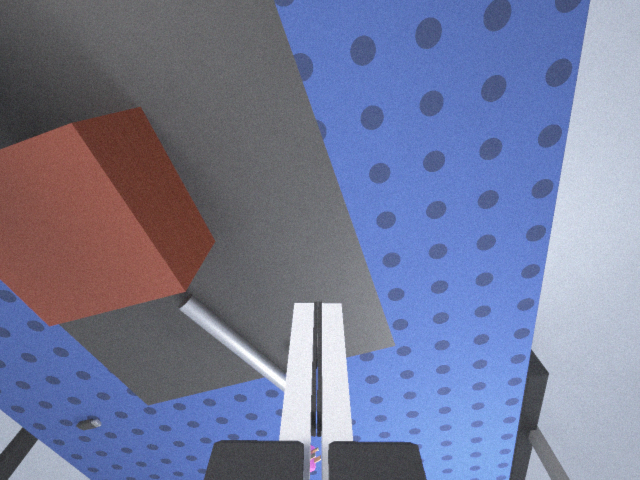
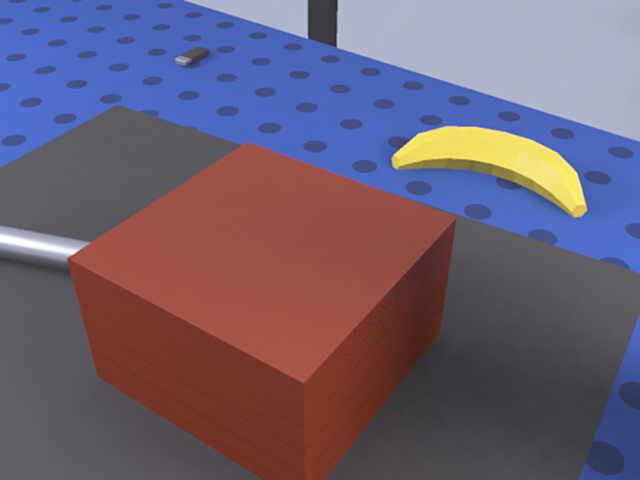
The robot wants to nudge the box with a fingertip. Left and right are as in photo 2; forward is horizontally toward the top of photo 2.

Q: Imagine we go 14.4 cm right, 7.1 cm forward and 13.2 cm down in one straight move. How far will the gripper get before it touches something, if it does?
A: About 19.7 cm
